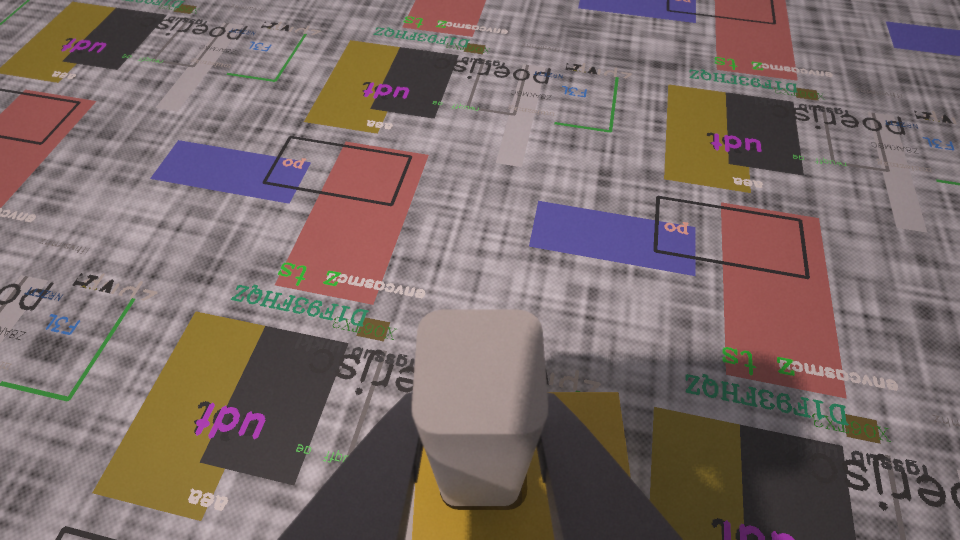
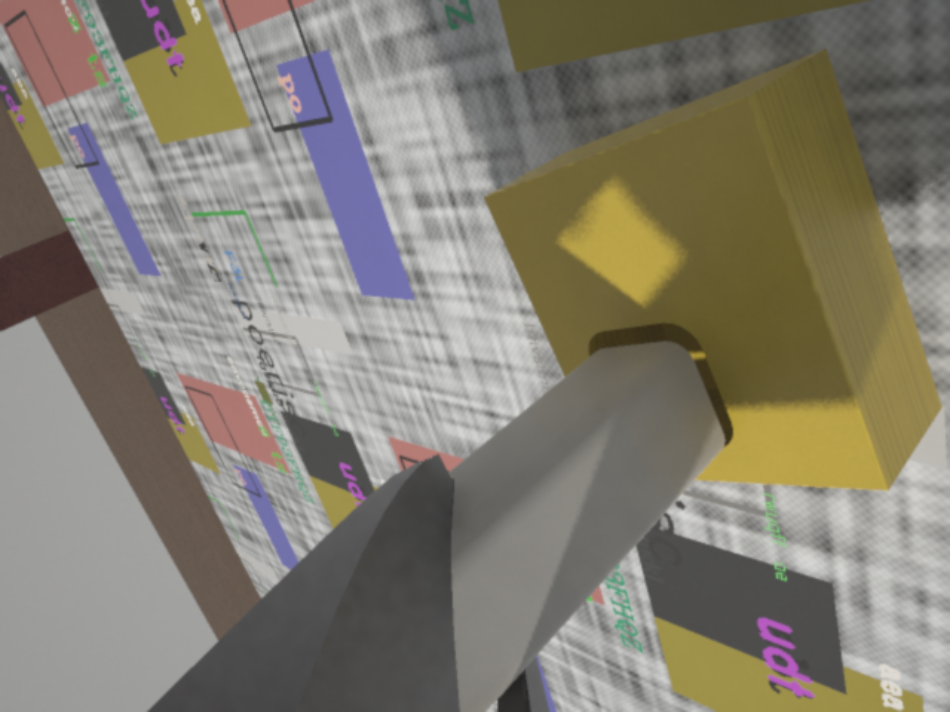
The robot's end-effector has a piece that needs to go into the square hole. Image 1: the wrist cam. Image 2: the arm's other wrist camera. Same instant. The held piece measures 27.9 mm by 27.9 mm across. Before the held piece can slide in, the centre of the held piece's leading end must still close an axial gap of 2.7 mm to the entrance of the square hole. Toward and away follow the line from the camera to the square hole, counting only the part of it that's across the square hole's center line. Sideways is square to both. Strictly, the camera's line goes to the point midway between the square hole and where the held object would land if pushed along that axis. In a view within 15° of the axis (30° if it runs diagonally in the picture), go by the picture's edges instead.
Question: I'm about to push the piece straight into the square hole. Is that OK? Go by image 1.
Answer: Yes. It's lined up and straight, so slide it straight in.
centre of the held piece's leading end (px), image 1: x=480, y=464
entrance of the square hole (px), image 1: x=483, y=463
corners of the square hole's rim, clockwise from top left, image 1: x=442, y=420, x=524, y=420, x=528, y=509, x=438, y=509
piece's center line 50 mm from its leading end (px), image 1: x=480, y=425
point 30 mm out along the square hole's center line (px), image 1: x=483, y=442
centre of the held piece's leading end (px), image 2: x=655, y=400
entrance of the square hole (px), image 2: x=657, y=389
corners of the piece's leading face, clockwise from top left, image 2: x=586, y=350, x=685, y=338, x=732, y=454, x=631, y=452
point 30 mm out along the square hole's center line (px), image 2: x=577, y=463
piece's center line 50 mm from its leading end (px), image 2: x=511, y=536
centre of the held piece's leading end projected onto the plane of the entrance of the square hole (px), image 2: x=662, y=394
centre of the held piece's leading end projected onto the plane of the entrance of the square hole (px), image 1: x=480, y=465
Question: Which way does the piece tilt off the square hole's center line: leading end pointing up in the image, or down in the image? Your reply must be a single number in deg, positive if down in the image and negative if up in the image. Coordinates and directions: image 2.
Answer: 0
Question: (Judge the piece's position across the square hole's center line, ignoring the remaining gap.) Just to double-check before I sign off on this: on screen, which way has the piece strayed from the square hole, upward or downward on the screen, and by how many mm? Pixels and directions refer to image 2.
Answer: Downward, 1.5 mm
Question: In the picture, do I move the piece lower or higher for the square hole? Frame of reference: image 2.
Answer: Move it higher in the picture.
